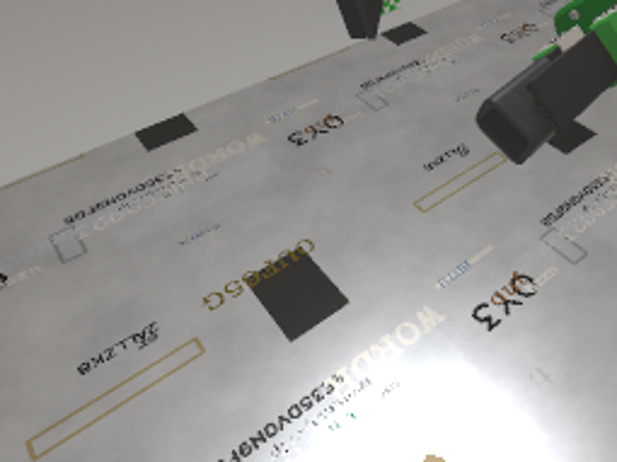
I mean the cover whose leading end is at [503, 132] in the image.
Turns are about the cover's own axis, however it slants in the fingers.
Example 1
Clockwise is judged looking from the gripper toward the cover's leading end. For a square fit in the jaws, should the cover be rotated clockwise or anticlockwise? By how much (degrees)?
Anticlockwise, 19°
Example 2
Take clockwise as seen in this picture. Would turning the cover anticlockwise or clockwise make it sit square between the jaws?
Clockwise
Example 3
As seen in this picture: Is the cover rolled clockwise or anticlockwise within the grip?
Anticlockwise
